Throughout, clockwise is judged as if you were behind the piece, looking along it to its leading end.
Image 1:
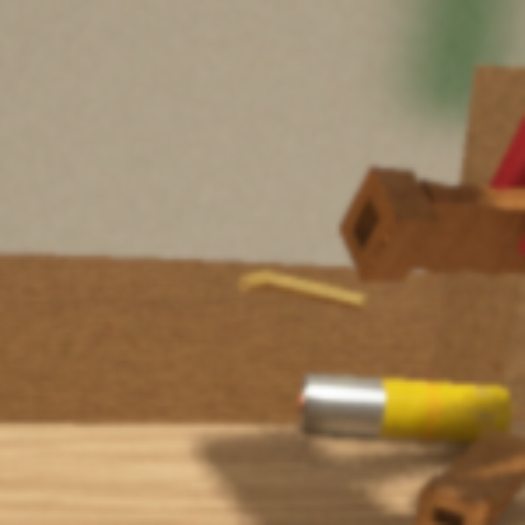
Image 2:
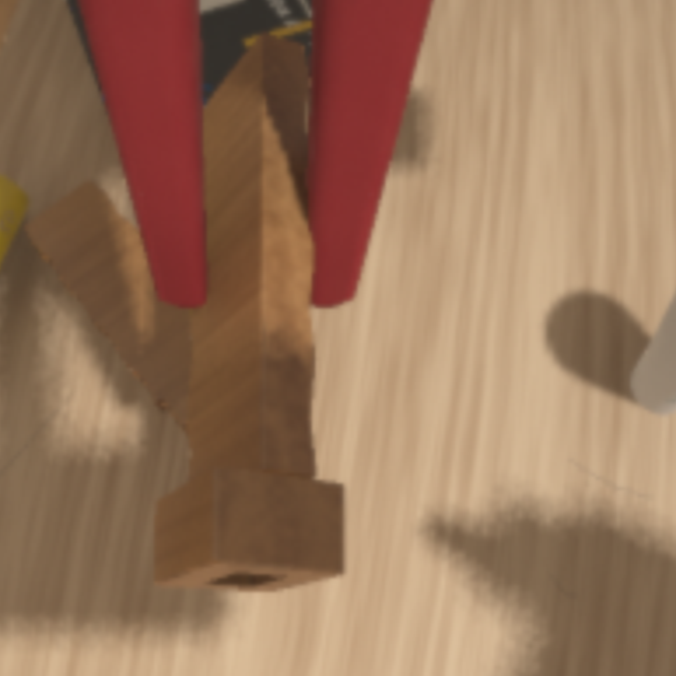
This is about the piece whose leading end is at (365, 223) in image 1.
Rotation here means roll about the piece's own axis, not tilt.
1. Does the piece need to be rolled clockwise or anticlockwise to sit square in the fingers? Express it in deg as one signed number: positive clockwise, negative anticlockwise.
+27
